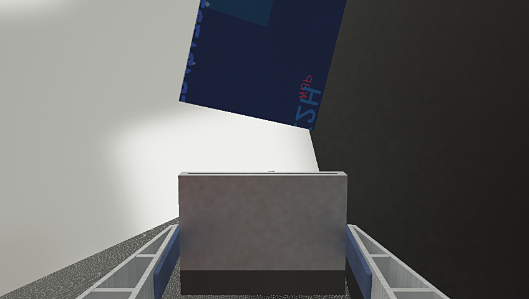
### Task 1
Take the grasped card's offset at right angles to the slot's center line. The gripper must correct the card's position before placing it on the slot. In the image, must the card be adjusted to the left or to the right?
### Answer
To the right

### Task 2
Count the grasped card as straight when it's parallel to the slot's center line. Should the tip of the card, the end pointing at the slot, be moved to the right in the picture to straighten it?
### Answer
Yes

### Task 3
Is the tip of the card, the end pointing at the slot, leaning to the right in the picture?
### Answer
No
